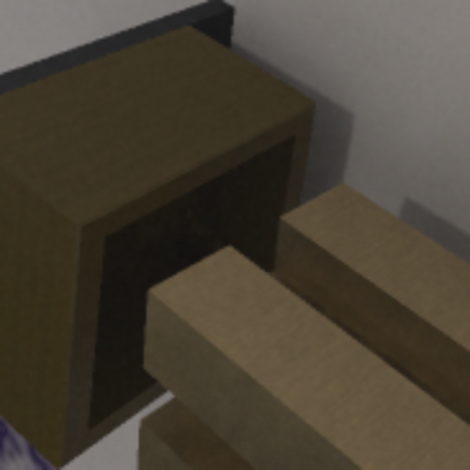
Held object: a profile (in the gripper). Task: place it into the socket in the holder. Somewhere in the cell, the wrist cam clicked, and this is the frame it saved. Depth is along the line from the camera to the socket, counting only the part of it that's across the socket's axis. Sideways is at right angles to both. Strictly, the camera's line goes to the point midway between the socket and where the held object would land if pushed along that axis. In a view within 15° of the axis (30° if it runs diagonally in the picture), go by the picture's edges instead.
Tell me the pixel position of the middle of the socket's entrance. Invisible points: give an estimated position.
(198,273)
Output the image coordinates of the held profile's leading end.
(245,327)
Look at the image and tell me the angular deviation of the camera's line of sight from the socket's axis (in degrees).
57.9
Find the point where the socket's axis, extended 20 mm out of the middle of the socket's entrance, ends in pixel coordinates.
(303,351)
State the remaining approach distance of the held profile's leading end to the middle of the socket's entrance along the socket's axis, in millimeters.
11.8 mm
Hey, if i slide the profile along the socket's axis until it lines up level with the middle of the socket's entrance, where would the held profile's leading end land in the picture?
(185,281)
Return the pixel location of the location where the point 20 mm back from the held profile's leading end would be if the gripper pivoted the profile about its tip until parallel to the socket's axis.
(359,413)
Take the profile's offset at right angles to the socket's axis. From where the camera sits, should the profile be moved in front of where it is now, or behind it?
behind
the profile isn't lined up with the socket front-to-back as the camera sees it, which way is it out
forward, toward the camera
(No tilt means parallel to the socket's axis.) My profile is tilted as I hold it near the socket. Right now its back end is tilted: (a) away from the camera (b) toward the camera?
b
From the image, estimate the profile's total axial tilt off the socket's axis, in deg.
4.7
